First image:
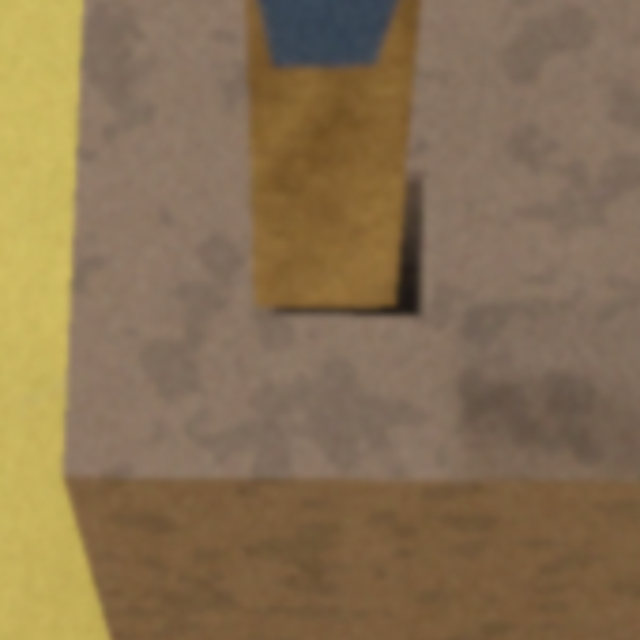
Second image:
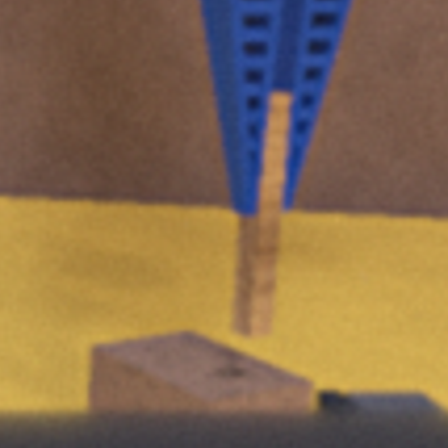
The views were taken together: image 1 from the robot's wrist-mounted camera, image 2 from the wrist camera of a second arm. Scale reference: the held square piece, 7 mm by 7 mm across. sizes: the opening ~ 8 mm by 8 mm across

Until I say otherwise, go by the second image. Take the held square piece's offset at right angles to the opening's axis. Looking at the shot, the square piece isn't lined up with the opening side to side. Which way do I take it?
Left
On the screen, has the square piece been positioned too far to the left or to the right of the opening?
It has been positioned too far to the right.
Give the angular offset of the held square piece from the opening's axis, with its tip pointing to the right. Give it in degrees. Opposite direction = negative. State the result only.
1
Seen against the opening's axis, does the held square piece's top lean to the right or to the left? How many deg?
1° left
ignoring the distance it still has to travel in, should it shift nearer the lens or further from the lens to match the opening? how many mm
nearer the lens, 2.1 mm
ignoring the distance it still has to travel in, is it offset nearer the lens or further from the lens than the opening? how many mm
further from the lens, 2.1 mm
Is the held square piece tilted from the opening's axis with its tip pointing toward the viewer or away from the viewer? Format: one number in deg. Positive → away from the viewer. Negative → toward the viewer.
-1
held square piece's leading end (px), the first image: (322, 242)
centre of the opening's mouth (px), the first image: (349, 244)
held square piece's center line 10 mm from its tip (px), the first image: (325, 147)
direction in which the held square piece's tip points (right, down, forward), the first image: [0.01, 0.26, 0.96]
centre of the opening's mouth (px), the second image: (230, 371)
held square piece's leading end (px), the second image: (251, 333)
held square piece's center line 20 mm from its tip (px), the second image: (257, 253)
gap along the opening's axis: 9.6 mm
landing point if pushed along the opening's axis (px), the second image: (247, 370)
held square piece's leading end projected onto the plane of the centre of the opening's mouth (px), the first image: (325, 321)
